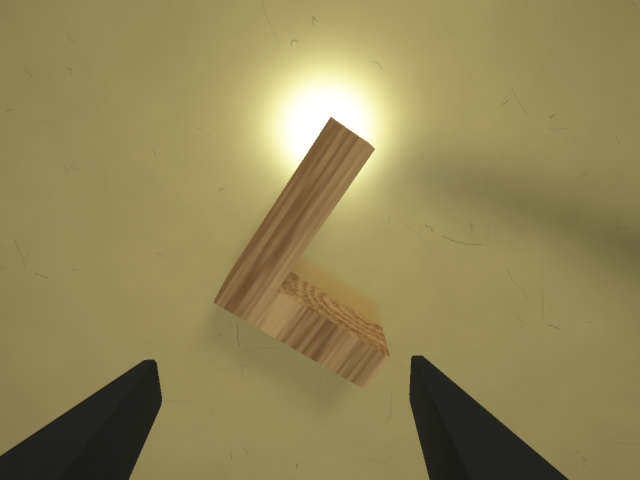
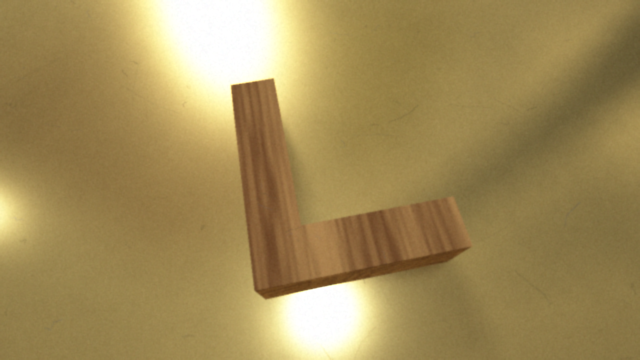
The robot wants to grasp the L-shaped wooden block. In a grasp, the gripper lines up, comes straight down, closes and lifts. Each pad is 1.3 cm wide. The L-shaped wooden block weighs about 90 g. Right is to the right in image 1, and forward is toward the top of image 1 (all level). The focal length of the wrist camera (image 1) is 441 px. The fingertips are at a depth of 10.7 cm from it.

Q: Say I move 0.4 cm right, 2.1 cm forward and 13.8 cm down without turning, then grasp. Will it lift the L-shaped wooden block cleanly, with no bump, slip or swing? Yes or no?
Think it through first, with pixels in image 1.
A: Open fingertips: (253, 186) and (369, 184)
Their height above the table: 1.2 cm
Way in: clear.
The fingers overlap it by 2.1 cm from their tips.
Width at the pads: 4.0 cm
Once gripped, the pads press on it head-on.
Weight: about 90 g
Center of mass: (304, 264), 4.3 cm horizontally from the middle of where it's gripped
The pads can hold that.
Answer: Yes

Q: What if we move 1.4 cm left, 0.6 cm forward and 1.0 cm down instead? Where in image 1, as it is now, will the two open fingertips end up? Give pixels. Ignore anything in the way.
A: (118, 337) and (351, 333)

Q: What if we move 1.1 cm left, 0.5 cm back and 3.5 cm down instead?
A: (163, 326) and (352, 323)

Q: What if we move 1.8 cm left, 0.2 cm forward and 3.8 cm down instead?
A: (142, 302) and (331, 299)

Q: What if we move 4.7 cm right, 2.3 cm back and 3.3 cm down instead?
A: (345, 380) and (530, 377)
